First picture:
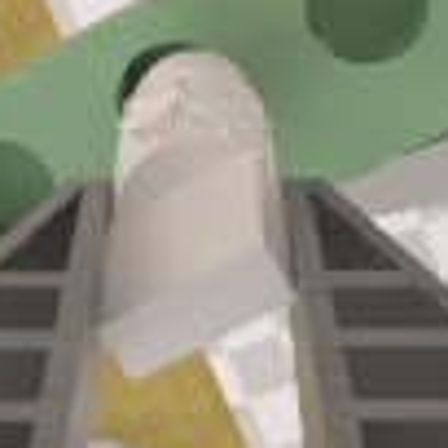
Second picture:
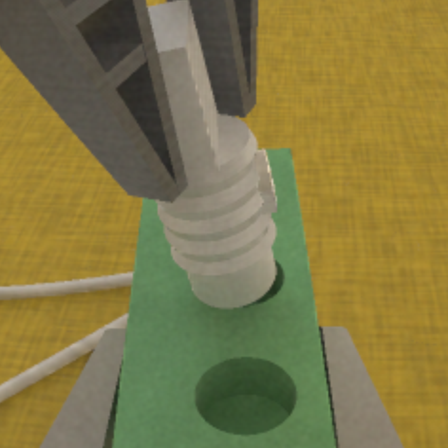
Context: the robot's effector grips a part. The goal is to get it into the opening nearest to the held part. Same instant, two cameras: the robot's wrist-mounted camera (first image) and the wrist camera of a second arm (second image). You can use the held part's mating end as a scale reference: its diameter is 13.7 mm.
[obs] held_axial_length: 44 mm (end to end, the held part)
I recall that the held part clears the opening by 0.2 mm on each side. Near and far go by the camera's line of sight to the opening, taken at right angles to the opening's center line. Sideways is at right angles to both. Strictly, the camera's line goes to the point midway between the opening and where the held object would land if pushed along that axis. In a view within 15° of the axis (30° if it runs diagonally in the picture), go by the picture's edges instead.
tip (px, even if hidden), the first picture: (195, 105)
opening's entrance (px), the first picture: (176, 102)
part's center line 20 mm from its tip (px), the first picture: (195, 183)
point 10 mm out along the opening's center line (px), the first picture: (166, 125)
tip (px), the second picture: (234, 279)
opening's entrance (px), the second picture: (240, 276)
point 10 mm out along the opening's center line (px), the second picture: (239, 227)
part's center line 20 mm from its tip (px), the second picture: (206, 177)
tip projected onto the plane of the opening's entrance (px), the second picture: (234, 285)
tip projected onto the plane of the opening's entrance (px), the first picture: (196, 102)

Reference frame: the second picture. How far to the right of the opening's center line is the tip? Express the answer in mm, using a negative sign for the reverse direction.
-1.0

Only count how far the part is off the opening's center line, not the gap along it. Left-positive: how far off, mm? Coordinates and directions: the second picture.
1.0 mm

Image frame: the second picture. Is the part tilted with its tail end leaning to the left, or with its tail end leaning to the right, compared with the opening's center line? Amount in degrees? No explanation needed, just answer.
left, 10°

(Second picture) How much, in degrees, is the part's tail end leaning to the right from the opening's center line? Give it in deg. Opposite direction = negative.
-10

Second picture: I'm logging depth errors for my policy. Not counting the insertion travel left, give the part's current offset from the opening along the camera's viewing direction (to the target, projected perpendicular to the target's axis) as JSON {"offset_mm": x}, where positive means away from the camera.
{"offset_mm": -2.0}

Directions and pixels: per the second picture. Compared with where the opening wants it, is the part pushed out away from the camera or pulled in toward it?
Pulled in

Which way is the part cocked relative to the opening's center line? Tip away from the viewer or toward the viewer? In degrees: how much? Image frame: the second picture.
away, 1°

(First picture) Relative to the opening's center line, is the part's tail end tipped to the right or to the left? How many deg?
right, 8°

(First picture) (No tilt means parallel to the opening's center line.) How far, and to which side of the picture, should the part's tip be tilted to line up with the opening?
8° to the right

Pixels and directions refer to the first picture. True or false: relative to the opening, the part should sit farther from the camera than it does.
True

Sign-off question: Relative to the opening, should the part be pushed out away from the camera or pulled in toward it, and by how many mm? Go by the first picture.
Out away from the camera, 0.9 mm
